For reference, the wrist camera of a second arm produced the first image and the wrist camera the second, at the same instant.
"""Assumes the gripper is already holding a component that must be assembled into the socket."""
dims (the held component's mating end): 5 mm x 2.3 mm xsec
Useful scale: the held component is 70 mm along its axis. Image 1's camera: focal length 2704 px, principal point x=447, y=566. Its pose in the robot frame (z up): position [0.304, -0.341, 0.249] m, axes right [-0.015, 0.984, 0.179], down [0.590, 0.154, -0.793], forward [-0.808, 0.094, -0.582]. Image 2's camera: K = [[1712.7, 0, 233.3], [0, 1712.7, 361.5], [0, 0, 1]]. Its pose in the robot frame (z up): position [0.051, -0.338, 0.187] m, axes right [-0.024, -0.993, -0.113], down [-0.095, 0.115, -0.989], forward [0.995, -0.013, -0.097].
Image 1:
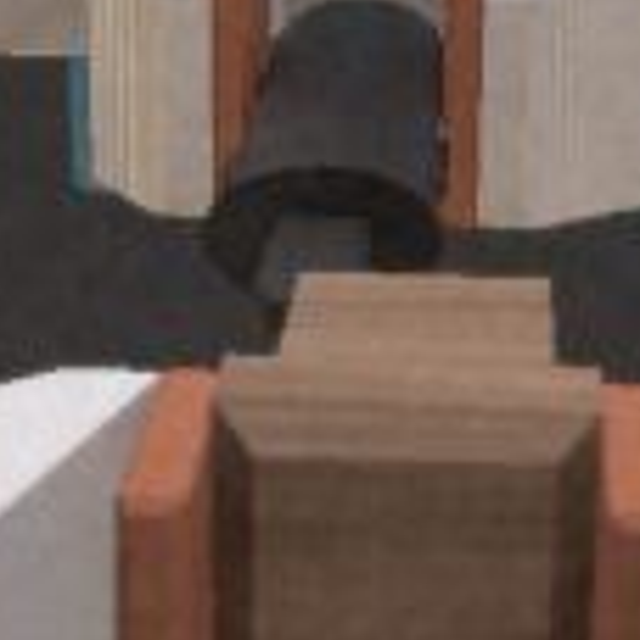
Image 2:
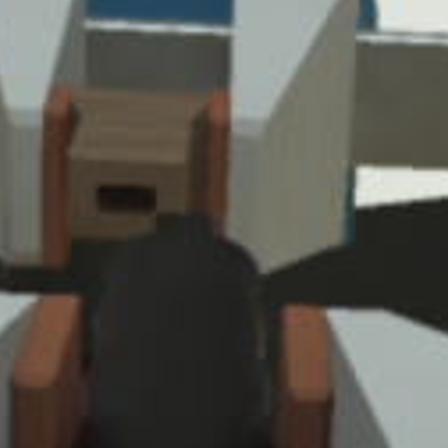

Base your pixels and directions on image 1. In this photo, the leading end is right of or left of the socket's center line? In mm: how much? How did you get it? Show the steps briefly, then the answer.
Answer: Leading end at x=306, y=317, socket at x=423, y=360
Gap along the axis ≈ 6.2 mm
Pushed straight in, it lands at x=296, y=358
Its miss has a component of 125.0 px left
Scale that way ≈ 23.23 px/mm
Offset = 125.0 / 23.23 = 5.4 mm
Answer: 5.4 mm left
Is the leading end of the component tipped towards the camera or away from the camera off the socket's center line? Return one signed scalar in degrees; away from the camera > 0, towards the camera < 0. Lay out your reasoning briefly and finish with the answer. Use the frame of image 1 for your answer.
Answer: Leading end at x=306, y=317
50 mm back along its center line: x=350, y=102
If it were straight, that would be at x=363, y=94
The difference has a component of 10.5 px away from the camera
At about 15.74 px/mm, that's 10.5 / 15.74 = 0.7 mm
Its back end leans asin(0.7 / 50) = 1° that way, so its leading end points towards the camera
Answer: -1
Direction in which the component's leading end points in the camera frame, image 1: [-0.01, 0.36, -0.93]
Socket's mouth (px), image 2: x=125, y=199
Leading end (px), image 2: x=184, y=221
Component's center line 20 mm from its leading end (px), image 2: x=181, y=295
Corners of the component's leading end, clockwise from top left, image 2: x=164, y=211, x=205, y=213, x=204, y=231, x=163, y=229
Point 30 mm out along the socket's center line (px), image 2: x=100, y=303
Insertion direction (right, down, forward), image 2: [0.00, -0.34, 0.94]
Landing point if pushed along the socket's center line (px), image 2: x=186, y=203
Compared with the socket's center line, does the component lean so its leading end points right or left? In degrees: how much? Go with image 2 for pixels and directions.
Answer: 1° left
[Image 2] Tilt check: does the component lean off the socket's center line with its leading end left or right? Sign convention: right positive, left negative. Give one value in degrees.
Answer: -1
